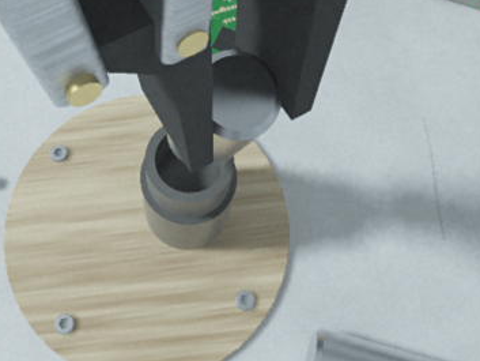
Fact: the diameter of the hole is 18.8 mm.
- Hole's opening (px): [189, 158]
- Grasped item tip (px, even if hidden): [202, 133]
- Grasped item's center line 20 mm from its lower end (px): [217, 116]
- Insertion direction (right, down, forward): [-0.01, 0.48, 0.88]
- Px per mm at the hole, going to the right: 3.7
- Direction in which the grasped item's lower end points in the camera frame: [-0.14, 0.31, 0.94]
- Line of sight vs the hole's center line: 19.6 deg
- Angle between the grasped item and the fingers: 18.9 deg
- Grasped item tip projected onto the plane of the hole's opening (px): [200, 151]
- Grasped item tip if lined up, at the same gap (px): [190, 141]
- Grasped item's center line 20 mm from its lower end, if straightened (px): [205, 100]

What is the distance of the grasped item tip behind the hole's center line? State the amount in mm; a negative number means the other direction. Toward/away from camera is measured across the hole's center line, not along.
2.3

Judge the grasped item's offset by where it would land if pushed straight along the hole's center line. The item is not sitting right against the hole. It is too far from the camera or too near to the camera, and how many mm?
Too far from the camera, by 2.3 mm.

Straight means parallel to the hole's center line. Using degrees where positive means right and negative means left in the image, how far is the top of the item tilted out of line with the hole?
8.5°

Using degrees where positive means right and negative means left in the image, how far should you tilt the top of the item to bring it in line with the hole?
-8.5°

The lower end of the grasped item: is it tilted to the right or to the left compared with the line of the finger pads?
Left

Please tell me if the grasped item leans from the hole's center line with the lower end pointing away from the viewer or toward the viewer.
Away

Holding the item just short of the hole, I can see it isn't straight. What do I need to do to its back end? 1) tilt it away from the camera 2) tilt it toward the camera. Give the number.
1
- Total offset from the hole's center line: 3.6 mm
